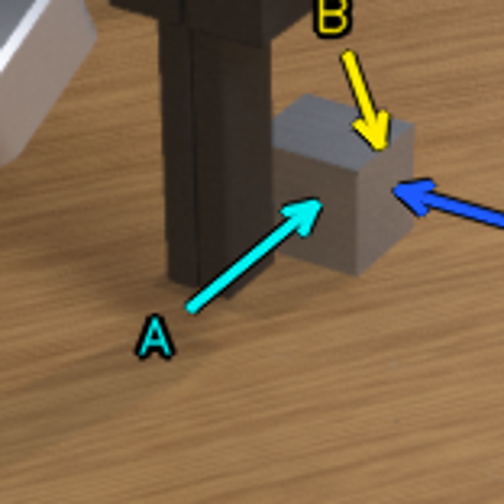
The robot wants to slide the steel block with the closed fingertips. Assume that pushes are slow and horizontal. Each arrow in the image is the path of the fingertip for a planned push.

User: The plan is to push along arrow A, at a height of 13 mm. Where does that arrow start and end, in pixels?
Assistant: From [191, 307] to [314, 205]

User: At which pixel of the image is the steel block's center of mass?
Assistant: [331, 184]

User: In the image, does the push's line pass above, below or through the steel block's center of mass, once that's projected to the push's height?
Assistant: Through it

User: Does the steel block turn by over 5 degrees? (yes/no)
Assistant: no
